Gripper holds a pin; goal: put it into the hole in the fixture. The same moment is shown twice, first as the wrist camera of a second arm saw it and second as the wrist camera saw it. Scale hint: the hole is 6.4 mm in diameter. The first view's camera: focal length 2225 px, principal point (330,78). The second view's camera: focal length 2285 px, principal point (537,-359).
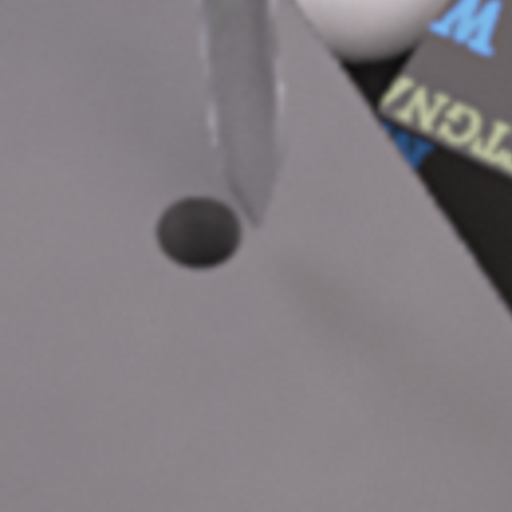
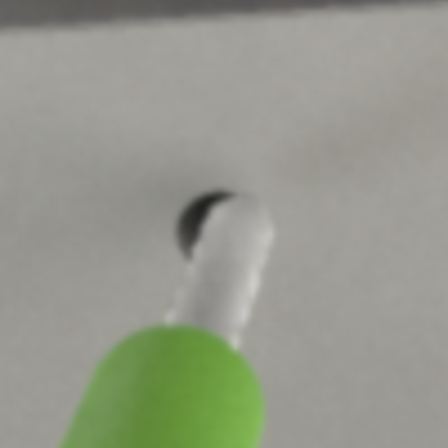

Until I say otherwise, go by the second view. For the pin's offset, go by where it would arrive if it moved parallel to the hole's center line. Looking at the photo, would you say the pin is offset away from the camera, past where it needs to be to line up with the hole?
No

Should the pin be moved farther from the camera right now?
Yes
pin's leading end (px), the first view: (257,225)
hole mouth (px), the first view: (199,232)
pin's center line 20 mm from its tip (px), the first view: (237,18)
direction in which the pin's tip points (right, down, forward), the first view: [0.05, 0.74, 0.67]
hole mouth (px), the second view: (216,230)
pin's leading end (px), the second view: (251,195)
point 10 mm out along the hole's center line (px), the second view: (231,276)
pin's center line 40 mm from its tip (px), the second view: (170,422)
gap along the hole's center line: 2.2 mm
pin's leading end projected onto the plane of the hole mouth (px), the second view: (248,185)
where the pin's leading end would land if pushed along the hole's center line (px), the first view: (255,241)
